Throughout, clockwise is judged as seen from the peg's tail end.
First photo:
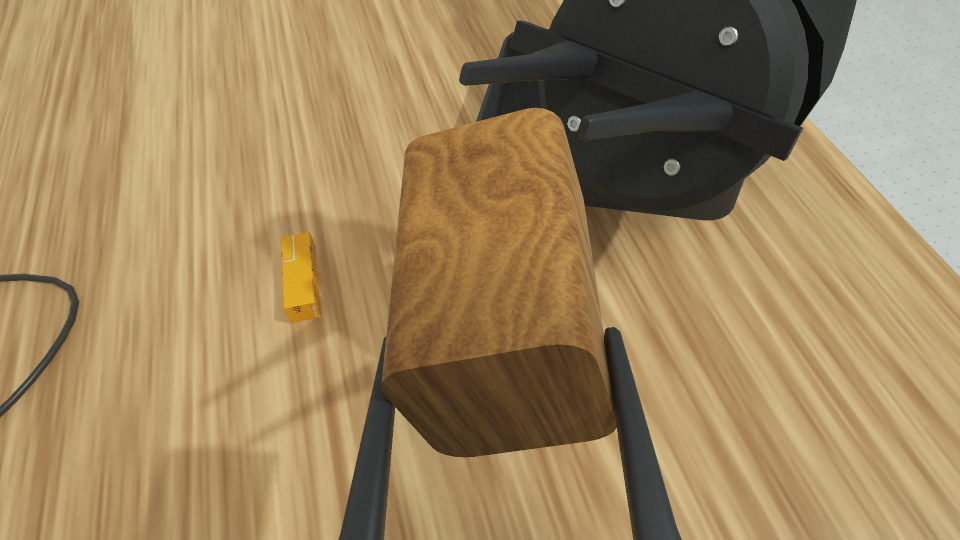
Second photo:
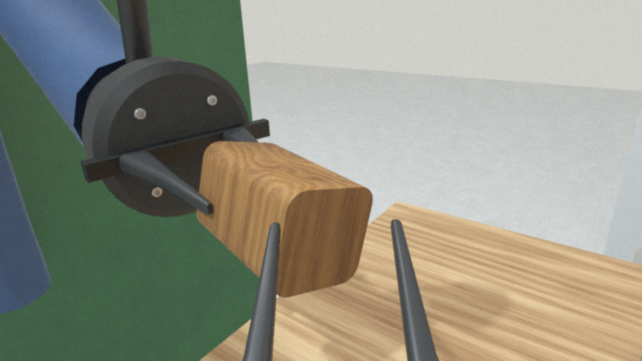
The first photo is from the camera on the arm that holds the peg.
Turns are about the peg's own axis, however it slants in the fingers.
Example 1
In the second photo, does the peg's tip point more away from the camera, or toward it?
Toward
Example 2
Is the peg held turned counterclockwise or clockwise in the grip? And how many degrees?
Counterclockwise, 15 degrees
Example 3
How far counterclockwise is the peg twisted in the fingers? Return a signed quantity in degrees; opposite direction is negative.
15
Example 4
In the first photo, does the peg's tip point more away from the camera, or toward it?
Away
